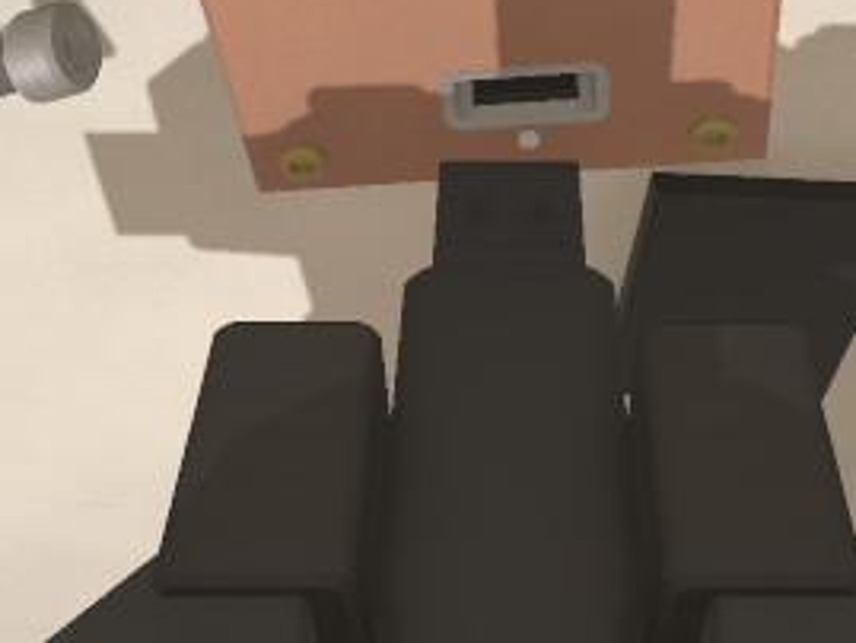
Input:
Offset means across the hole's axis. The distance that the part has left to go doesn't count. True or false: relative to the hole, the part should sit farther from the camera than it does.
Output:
False

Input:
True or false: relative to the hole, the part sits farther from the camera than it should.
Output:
True

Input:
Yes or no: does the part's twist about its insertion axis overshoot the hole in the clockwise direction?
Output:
Yes

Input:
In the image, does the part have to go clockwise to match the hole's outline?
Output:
No.

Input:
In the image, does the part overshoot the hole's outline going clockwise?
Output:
Yes.

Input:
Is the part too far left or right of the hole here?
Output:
left

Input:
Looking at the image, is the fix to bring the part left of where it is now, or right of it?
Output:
The fix is to bring it right.

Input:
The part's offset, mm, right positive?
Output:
-2 mm
